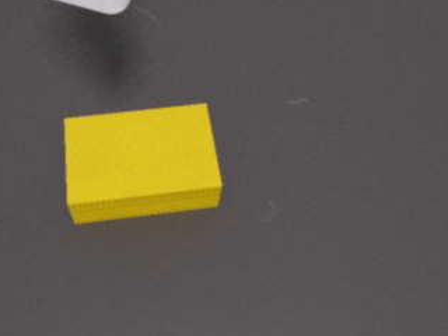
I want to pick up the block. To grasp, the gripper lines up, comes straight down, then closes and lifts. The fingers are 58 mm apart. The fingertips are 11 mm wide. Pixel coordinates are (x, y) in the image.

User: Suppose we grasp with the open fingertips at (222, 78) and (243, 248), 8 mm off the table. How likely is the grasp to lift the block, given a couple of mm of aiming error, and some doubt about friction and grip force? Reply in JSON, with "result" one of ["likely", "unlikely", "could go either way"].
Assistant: {"result": "could go either way"}
